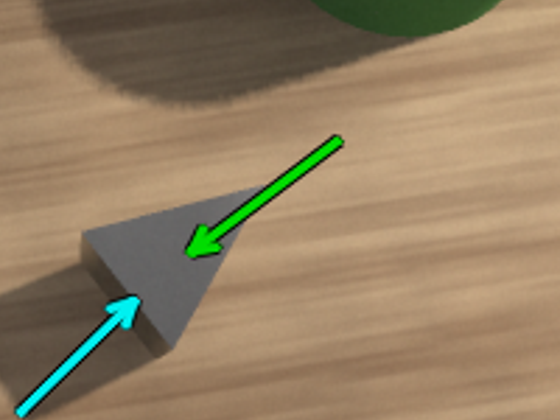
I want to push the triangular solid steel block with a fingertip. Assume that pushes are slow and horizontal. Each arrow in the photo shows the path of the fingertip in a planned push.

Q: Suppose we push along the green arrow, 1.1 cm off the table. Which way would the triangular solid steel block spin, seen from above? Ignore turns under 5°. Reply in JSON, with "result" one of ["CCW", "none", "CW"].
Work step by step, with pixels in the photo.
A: The push goes from (337, 141) to (192, 251).
In the photo, it goes mostly left.
The center of mass is at (164, 268). Projected to the push's height, it's at (160, 274).
The push's line passes through the center of mass.
Pushing left, through the center of mass, slides it with almost no turn.
Answer: {"result": "none"}
